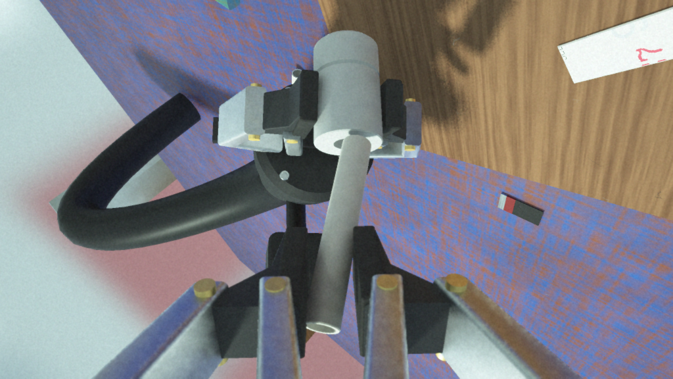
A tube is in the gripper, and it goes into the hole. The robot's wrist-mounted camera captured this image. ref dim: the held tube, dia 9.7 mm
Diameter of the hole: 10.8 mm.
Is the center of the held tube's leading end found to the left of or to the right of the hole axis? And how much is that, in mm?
2.9 mm right
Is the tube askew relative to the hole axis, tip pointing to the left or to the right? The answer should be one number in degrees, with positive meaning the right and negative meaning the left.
10.3
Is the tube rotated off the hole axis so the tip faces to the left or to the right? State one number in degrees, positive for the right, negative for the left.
10.3
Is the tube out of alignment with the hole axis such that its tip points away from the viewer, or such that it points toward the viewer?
Away
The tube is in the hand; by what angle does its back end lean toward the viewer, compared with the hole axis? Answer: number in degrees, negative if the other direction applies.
19.1
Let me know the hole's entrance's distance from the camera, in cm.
14.1 cm
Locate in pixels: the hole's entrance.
(348, 144)
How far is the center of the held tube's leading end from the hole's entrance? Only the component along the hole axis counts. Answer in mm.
3.8 mm
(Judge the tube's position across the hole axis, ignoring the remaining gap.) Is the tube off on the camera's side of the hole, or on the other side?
the camera's side
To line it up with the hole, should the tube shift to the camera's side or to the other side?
the other side
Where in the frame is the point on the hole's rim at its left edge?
(333, 144)
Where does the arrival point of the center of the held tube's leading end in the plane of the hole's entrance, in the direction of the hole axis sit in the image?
(356, 134)
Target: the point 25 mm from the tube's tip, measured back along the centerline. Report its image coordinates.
(344, 208)
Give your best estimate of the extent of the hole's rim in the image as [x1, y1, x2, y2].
[333, 138, 363, 149]
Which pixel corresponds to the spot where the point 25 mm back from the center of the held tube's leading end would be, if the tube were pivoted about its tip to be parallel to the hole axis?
(359, 218)
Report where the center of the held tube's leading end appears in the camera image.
(357, 144)
